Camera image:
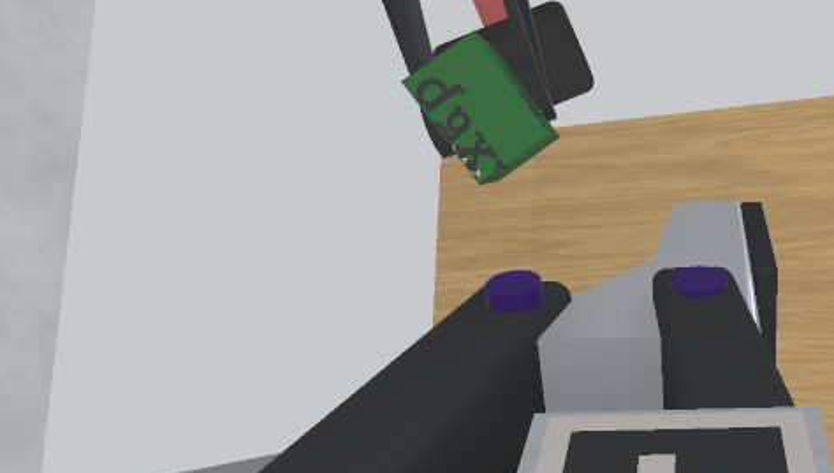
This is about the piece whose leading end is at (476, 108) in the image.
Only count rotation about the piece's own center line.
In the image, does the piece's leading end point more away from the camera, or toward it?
Toward

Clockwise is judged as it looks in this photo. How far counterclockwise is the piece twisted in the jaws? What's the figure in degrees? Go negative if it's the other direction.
16

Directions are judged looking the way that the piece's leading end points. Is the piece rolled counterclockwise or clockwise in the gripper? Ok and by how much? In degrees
Clockwise, 16°

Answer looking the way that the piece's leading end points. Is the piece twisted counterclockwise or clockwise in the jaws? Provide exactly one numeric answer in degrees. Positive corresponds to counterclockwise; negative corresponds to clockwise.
-16
